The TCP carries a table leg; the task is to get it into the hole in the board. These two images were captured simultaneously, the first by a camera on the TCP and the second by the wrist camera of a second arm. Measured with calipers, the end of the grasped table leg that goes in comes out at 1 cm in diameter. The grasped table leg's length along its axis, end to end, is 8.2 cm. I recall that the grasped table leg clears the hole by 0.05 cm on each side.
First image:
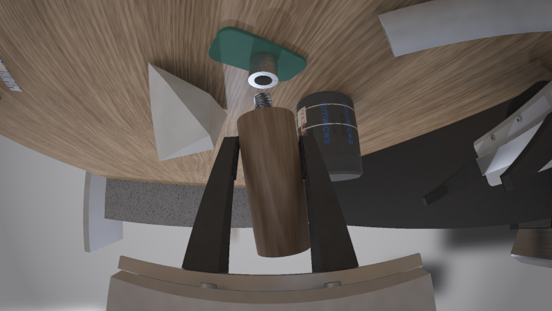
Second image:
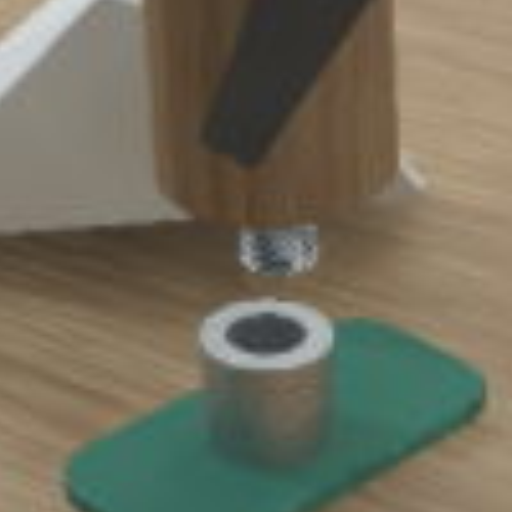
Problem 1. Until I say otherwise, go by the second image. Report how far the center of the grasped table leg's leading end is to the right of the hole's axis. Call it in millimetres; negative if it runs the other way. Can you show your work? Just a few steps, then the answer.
Tip at x=280, y=257, hole at x=266, y=334
Gap along the axis ≈ 11.8 mm
Pushed straight in, it lands at x=281, y=334
Its miss has a component of 14.6 px to the right
Scale that way ≈ 7.51 px/mm
Offset = 14.6 / 7.51 = 1.9 mm
So: 1.9

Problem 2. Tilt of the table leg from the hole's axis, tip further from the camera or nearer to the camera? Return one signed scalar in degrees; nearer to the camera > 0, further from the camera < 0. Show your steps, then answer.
Tip at x=280, y=257
10 mm back along its center line: x=277, y=192
If it were straight, that would be at x=280, y=187
The difference has a component of 4.4 px nearer to the camera
At about 3.57 px/mm, that's 4.4 / 3.57 = 1.2 mm
Its back end leans asin(1.2 / 10) = 7° that way, so its tip points further from the camera
So: -7
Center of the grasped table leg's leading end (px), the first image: x=262, y=95
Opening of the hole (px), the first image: x=263, y=80
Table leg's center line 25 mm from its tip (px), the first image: x=268, y=137
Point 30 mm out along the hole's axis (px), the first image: x=262, y=127
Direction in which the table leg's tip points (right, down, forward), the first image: [-0.14, -0.97, 0.22]
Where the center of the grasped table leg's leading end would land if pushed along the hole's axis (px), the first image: x=262, y=78

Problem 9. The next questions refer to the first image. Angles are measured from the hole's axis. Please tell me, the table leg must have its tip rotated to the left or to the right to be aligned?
To the right.
